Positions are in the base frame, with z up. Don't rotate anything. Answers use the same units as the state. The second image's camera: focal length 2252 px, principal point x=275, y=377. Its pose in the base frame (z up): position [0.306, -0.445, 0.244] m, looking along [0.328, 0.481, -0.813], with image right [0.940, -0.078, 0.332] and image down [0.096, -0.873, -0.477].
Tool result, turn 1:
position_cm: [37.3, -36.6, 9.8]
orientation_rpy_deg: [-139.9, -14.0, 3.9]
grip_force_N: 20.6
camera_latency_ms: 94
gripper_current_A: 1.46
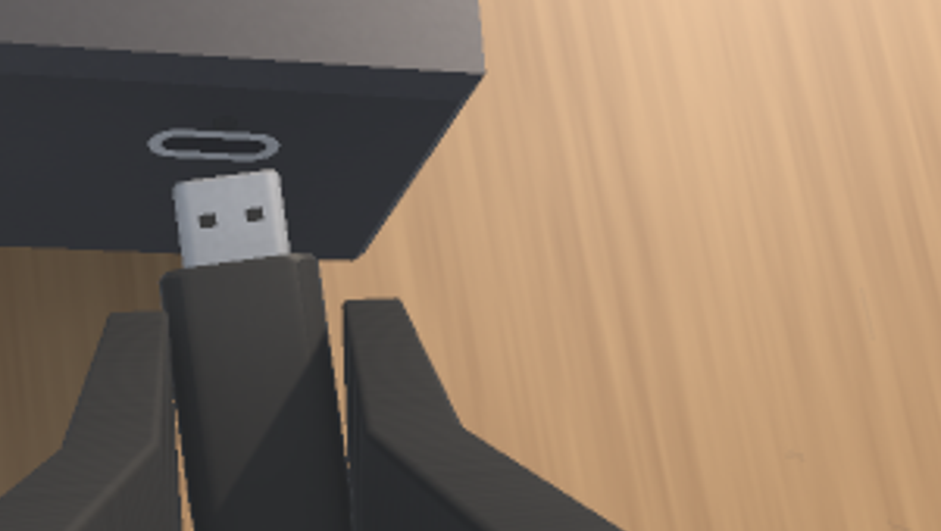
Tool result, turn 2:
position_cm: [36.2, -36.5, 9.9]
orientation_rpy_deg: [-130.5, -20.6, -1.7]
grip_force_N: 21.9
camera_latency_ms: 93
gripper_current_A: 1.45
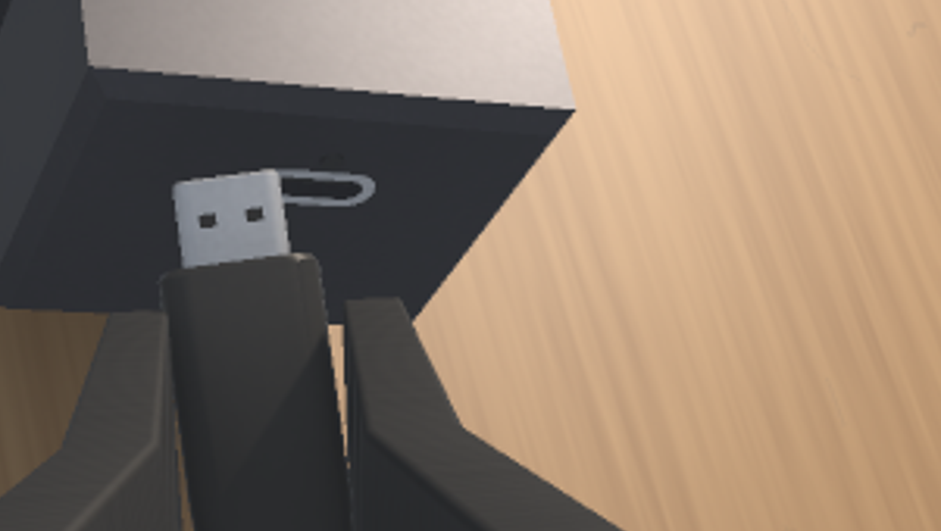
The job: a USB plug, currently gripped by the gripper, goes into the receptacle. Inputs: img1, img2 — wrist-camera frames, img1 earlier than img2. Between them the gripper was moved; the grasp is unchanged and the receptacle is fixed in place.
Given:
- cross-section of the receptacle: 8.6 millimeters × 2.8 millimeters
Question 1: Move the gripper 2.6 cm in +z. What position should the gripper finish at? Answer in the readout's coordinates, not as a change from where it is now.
[36.2, -36.5, 12.5]
